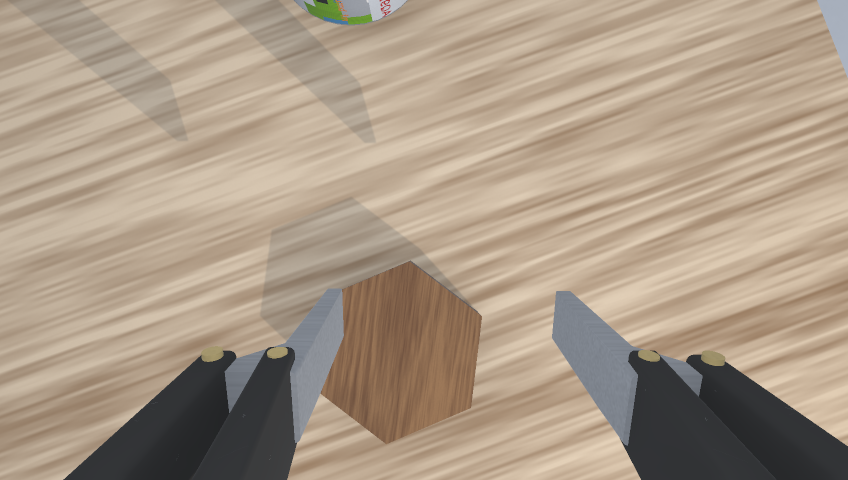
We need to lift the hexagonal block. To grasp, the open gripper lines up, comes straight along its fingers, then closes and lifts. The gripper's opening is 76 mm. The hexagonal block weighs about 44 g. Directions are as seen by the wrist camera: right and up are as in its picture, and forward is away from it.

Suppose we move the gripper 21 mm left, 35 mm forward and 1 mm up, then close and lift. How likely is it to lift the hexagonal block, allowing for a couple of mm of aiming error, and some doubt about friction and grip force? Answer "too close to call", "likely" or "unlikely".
too close to call

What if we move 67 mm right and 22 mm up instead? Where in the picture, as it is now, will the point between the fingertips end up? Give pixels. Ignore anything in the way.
[635, 251]

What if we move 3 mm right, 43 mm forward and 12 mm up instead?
[450, 270]
